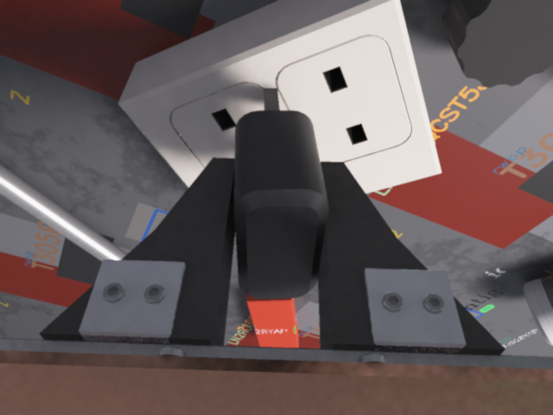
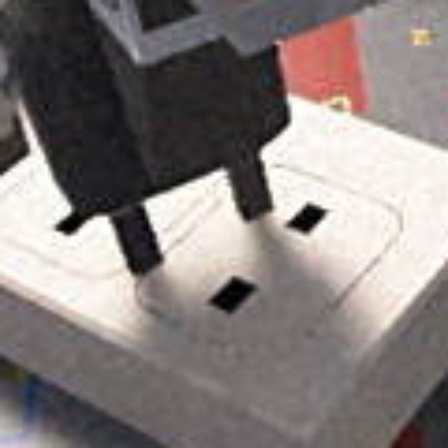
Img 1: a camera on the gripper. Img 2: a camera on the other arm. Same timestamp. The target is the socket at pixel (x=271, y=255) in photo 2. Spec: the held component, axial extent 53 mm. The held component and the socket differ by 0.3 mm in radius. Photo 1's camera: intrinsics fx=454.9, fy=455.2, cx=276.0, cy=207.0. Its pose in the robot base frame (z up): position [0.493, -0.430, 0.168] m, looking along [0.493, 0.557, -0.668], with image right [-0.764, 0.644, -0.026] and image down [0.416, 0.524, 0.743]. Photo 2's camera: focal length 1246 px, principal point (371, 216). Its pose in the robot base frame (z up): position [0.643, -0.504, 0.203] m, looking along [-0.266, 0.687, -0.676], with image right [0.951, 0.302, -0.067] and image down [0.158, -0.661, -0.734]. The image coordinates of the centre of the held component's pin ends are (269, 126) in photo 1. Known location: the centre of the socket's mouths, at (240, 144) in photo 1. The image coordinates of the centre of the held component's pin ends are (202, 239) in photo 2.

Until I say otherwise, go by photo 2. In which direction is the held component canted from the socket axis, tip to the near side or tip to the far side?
near side
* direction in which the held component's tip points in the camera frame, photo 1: [-0.06, -0.72, 0.70]

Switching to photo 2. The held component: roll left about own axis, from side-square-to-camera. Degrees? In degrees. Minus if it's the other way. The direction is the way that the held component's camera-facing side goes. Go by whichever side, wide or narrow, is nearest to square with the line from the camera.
-13.6
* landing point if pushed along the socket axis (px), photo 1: (270, 124)
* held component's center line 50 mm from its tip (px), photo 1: (279, 247)
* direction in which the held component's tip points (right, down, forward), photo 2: [0.14, 0.76, 0.63]
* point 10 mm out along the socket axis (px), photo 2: (264, 213)

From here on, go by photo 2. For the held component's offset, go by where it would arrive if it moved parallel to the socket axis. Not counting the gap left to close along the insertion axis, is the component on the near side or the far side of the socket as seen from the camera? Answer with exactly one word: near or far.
far
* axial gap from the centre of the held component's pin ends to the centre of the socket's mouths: 0.8 mm
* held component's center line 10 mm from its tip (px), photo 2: (188, 195)
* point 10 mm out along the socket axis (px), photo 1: (237, 164)

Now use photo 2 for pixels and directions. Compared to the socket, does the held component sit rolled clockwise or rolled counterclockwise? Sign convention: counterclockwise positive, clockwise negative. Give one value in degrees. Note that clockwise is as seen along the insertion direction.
-25.5

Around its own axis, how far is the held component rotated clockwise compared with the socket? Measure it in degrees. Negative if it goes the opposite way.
+25.5
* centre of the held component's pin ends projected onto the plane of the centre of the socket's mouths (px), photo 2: (202, 242)

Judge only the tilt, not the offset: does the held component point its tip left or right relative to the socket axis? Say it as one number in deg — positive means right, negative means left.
+3.8

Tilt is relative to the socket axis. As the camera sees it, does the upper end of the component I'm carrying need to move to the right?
Yes

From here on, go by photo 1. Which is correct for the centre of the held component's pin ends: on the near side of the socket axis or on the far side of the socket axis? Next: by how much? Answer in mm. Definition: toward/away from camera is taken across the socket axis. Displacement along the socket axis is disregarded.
near side, 9.4 mm

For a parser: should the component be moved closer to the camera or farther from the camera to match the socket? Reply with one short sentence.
It should be moved farther from the camera.
